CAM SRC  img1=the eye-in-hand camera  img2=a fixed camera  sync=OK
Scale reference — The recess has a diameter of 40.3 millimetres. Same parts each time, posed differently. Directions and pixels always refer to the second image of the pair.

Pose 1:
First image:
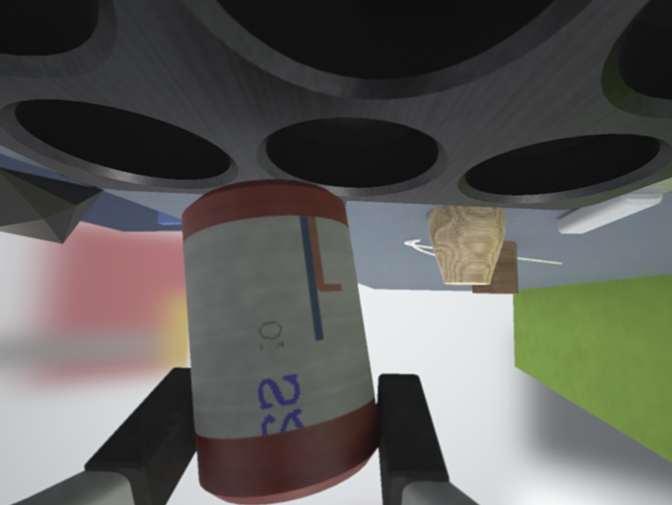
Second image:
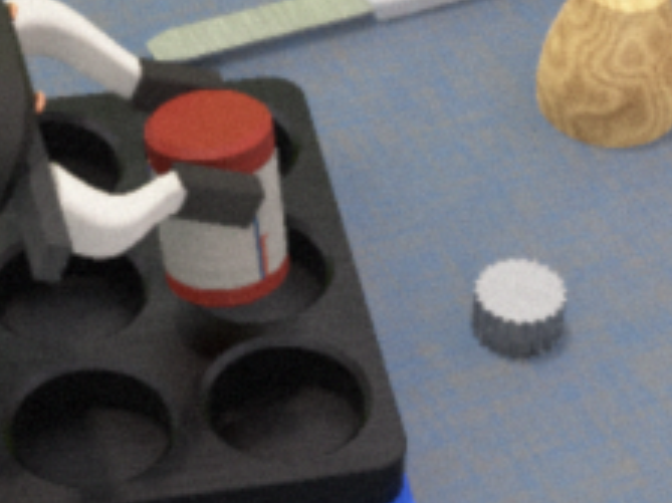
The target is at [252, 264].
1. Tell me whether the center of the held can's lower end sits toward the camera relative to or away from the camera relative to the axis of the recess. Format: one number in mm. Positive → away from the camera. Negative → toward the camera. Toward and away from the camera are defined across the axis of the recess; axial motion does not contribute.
-19
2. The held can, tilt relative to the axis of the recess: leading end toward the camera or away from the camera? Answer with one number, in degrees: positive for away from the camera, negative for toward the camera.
-9
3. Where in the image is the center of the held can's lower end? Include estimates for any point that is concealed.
[228, 276]
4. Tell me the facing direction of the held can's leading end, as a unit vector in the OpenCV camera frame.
[0.05, 0.79, 0.61]

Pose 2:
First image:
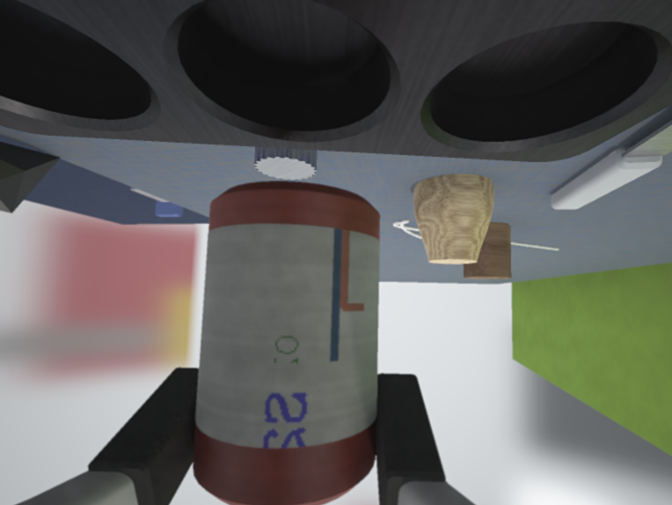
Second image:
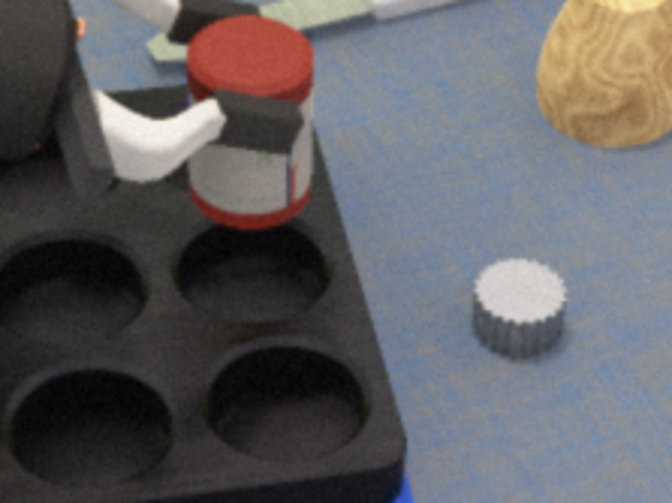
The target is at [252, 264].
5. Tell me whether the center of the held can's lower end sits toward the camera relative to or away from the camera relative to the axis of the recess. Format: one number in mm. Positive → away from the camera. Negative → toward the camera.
3
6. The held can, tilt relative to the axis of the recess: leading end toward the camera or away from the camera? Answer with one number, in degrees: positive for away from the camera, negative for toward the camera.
0
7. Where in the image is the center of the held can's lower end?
[250, 193]
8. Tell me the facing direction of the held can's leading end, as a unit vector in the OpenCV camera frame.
[-0.06, 0.69, 0.72]

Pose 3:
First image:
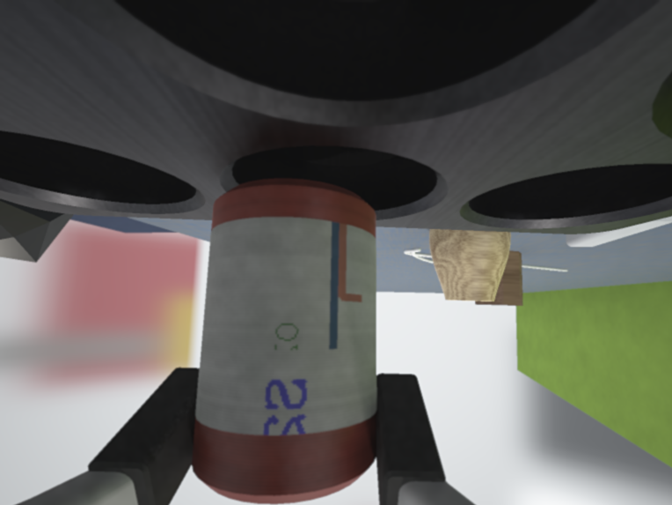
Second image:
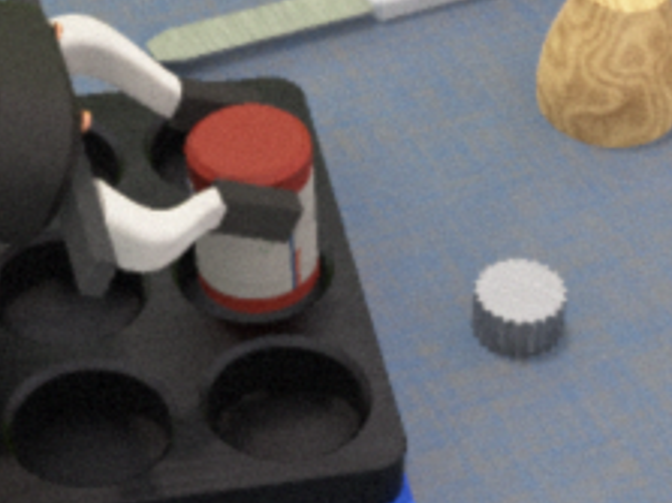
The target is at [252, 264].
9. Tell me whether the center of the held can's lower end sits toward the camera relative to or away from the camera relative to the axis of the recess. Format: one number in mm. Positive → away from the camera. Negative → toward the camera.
-7
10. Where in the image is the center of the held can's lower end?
[258, 276]
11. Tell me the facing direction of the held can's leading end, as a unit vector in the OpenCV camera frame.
[0.00, 0.69, 0.73]

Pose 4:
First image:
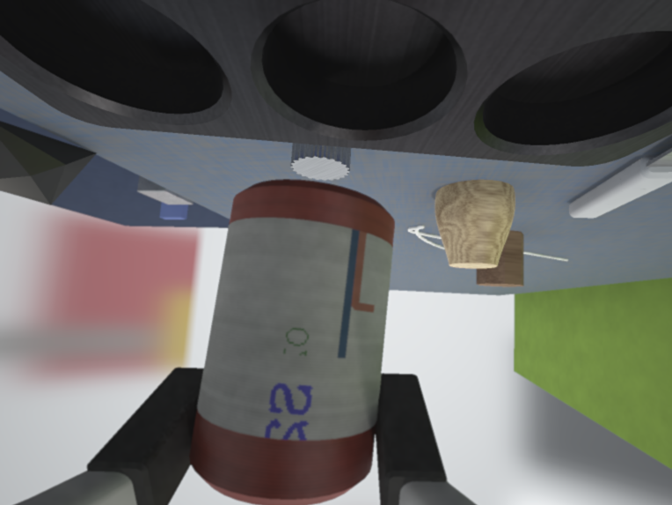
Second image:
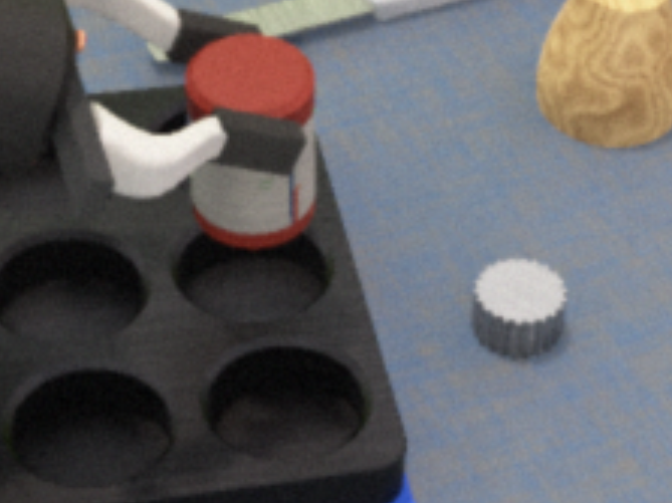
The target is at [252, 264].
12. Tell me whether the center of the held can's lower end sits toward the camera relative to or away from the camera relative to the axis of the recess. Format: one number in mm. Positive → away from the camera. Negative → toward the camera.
-7
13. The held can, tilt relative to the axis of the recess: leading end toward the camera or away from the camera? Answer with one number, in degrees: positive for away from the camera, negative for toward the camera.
4
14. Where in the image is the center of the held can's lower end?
[254, 208]
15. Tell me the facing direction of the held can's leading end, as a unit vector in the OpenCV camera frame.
[-0.04, 0.64, 0.77]

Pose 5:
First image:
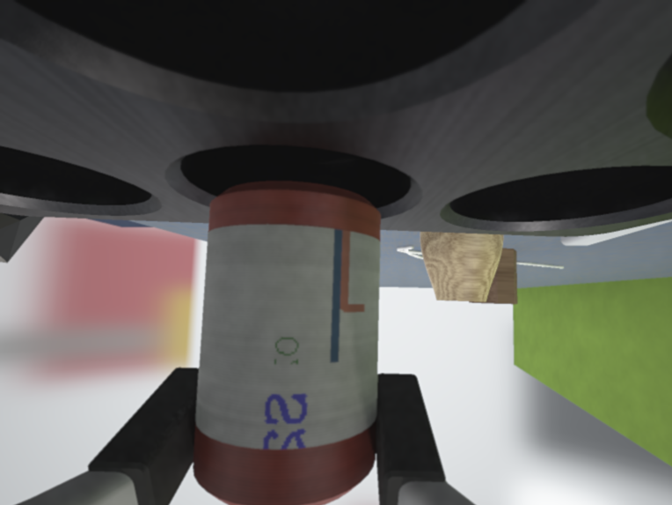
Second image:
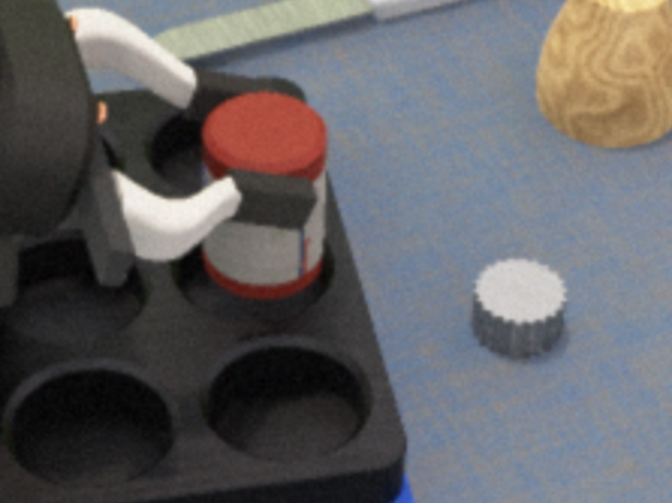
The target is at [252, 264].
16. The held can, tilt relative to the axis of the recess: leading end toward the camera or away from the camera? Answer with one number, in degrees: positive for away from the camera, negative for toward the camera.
0
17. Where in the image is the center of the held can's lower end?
[263, 262]
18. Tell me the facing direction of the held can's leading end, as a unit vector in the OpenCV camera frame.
[-0.07, 0.69, 0.72]

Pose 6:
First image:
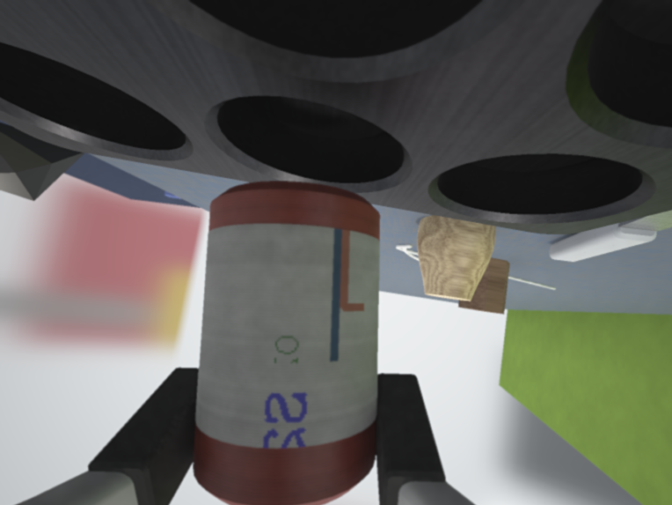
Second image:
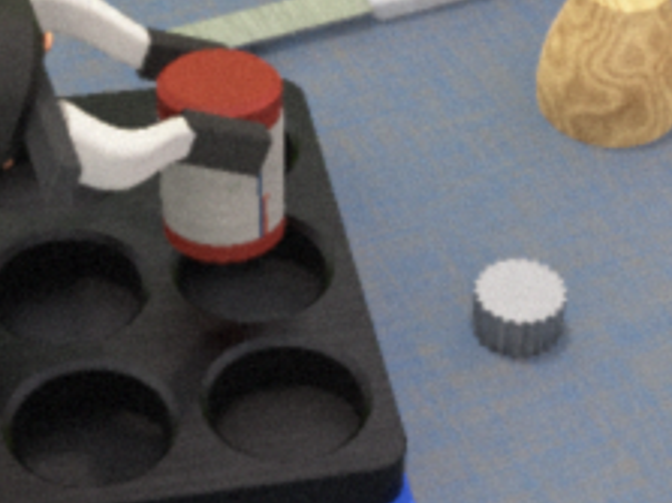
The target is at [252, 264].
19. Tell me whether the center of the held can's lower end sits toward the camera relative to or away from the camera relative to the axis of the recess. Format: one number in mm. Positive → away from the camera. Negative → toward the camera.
-1
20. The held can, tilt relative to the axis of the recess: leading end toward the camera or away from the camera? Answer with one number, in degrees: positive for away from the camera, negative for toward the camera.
-7
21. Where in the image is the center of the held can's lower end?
[224, 232]
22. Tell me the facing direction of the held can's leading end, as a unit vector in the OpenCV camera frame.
[-0.03, 0.78, 0.63]
